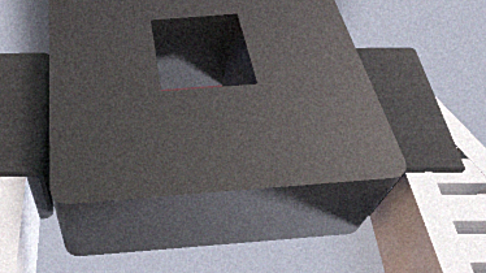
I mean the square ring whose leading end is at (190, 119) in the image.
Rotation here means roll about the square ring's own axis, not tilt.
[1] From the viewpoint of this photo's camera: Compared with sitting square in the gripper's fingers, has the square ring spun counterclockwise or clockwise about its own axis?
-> counterclockwise

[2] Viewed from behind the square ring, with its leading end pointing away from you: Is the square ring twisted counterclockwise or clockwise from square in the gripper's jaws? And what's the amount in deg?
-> counterclockwise, 4.4 deg
